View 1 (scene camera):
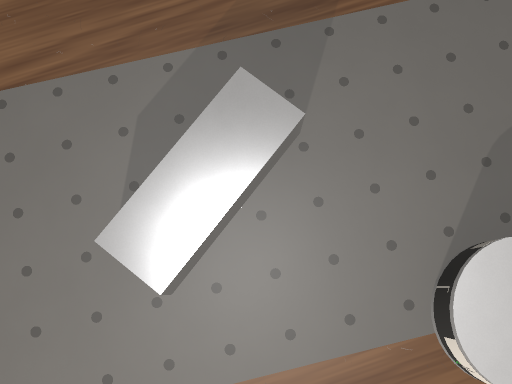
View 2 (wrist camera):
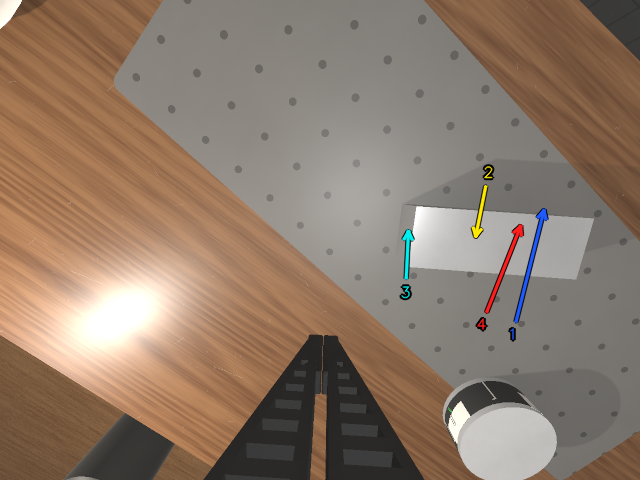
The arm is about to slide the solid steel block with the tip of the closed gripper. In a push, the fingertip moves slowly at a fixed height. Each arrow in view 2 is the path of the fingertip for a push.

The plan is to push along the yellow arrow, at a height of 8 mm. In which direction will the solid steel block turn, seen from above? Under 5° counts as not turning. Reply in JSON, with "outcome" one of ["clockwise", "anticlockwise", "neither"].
{"outcome": "neither"}
